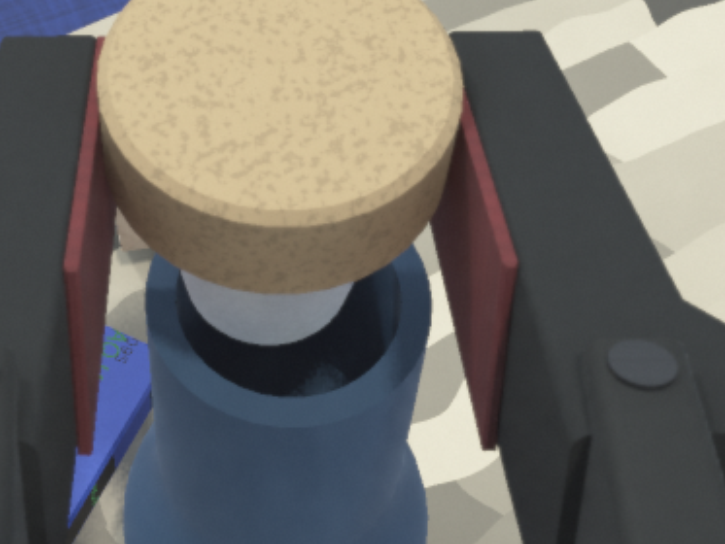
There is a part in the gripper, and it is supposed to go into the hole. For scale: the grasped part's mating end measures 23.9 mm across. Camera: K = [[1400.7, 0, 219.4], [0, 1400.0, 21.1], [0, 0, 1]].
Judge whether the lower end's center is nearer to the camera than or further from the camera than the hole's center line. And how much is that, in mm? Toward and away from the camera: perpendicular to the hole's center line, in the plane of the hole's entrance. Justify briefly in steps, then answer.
Lower end at (267, 270), hole at (288, 294)
Gap along the axis ≈ 2.0 mm
Pushed straight in, it lands at (266, 280)
Its miss has a component of 12.3 px further from the camera
Scale that way ≈ 7.8 px/mm
Offset = 12.3 / 7.8 = 1.6 mm
=> 1.6 mm further
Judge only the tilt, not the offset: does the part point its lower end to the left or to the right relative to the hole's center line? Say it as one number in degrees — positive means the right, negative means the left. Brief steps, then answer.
Lower end at (267, 270)
30 mm back along its center line: (277, 100)
If it were straight, that would be at (273, 95)
The difference has a component of 4.4 px to the right
At about 10.66 px/mm, that's 4.4 / 10.66 = 0.4 mm
Its back end leans asin(0.4 / 30) = 1° that way, so its lower end points to the left
=> -1
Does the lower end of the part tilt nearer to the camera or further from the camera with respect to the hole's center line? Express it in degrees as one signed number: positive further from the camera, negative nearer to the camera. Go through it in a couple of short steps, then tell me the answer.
If it were straight, the part would be seen about 33° from end-on
It's seen about 32° from end-on
Its back end leans 33 - 32 = 1° nearer to the camera, so its lower end points further from the camera
=> 1
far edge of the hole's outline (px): (292, 201)
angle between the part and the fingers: 70°
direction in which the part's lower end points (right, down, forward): [-0.01, 0.67, 0.75]
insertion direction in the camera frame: [0.00, 0.68, 0.73]
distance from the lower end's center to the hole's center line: 2.9 mm
